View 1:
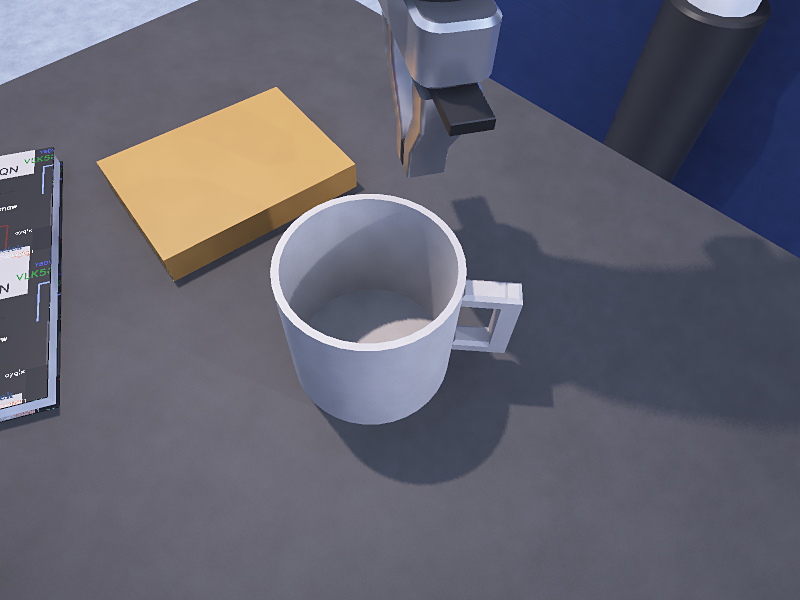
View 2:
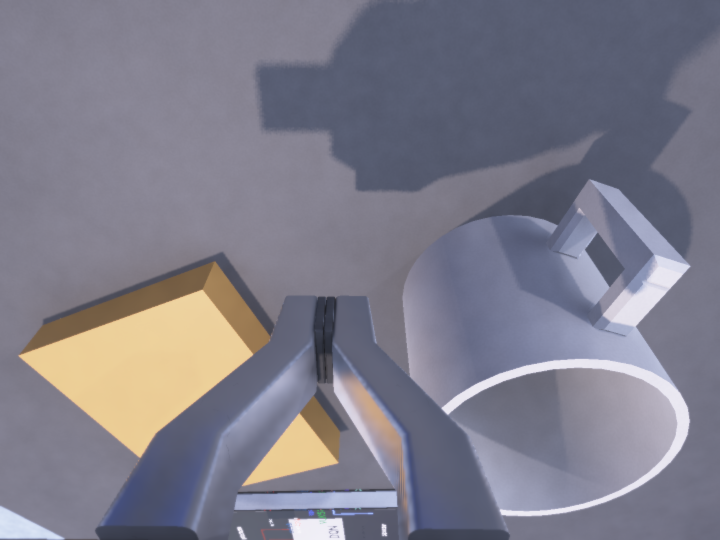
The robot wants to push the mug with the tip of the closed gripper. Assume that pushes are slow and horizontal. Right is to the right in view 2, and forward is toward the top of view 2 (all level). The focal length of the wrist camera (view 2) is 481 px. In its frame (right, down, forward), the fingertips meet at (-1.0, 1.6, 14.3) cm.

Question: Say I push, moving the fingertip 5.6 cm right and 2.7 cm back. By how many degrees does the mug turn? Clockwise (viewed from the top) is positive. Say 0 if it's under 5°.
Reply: 0
